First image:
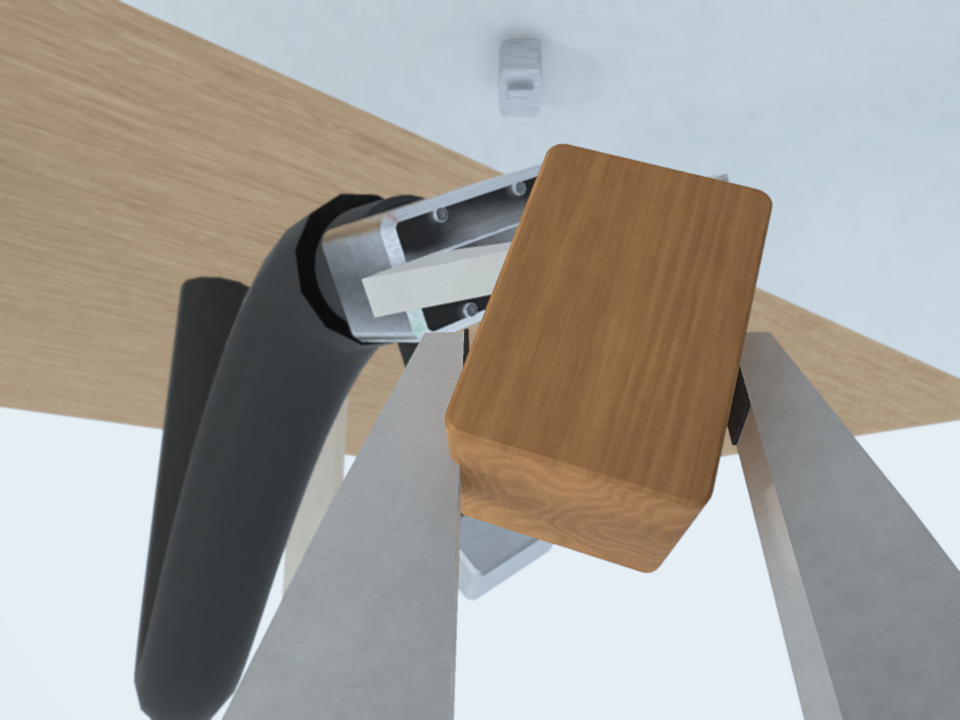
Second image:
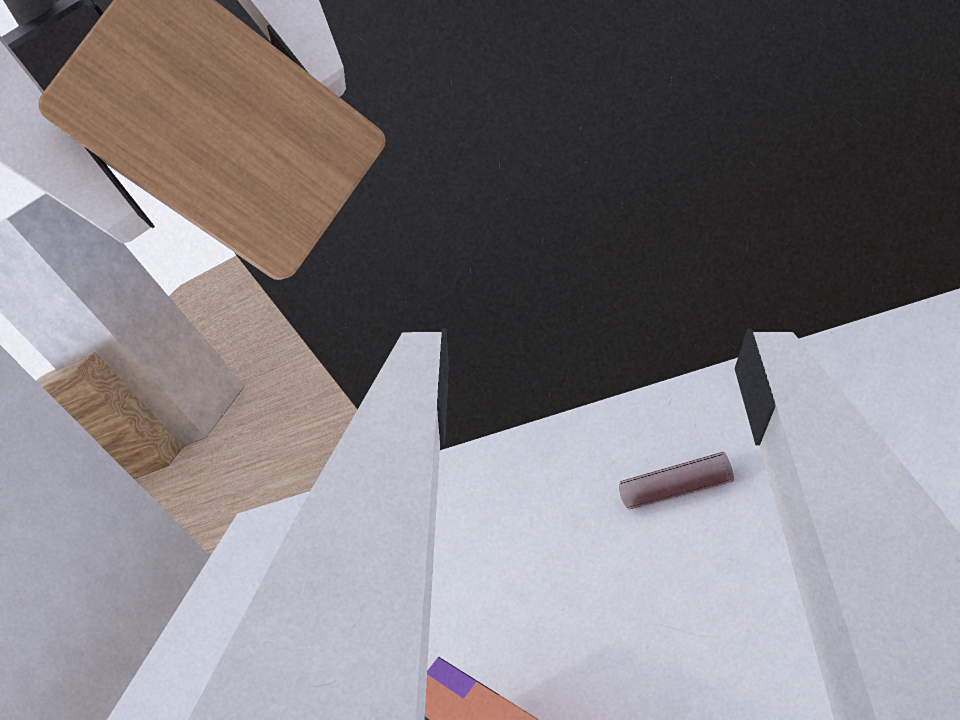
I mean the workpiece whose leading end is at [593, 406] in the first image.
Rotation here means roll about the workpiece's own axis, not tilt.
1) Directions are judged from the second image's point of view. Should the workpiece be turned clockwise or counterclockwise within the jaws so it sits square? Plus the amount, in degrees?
Clockwise, 18.0°
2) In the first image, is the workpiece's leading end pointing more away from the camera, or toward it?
Away
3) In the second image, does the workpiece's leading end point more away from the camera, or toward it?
Toward
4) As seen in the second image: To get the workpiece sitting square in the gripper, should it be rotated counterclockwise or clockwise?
Clockwise
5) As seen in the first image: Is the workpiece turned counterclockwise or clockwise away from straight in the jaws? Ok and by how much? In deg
Clockwise, 18.0°
